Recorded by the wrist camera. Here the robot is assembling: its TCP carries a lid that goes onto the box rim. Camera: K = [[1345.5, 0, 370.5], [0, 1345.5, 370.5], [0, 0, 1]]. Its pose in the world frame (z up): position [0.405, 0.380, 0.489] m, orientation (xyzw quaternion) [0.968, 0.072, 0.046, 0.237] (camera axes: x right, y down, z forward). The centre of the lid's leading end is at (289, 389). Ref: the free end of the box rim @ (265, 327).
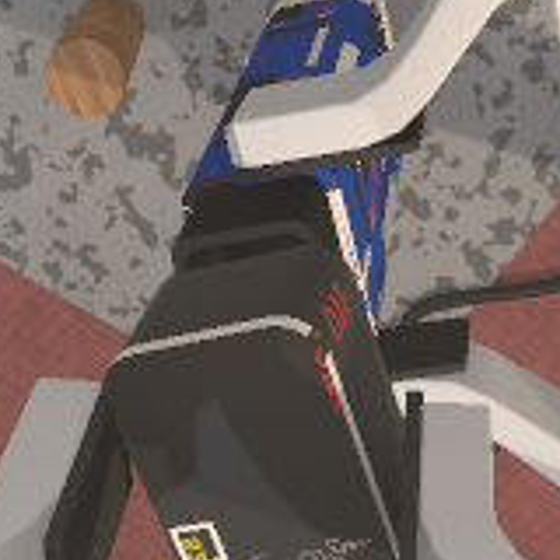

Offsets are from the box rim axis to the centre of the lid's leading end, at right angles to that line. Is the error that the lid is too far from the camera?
No
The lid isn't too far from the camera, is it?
No, it isn't.
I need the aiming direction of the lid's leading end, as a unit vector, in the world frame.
[0.19, 0.07, -0.98]
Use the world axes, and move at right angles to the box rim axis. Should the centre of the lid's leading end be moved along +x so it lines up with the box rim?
no
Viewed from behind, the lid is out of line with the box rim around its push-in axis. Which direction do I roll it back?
Clockwise
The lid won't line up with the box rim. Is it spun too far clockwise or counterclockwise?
It's spun 4° too far counterclockwise.
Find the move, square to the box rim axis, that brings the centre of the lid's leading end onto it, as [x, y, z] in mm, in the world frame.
[-5.5, -10.6, -1.4]
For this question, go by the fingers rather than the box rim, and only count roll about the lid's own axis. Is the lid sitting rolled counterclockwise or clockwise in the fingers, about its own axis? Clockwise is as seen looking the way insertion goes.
counterclockwise
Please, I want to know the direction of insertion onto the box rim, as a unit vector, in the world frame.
[0.12, 0.07, -0.99]
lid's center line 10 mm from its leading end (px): (270, 439)
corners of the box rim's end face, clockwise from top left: (165, 241), (309, 216), (360, 408), (226, 428)
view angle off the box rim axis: 30°
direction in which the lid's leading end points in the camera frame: [0.14, -0.49, 0.86]
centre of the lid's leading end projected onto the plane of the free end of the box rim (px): (319, 262)
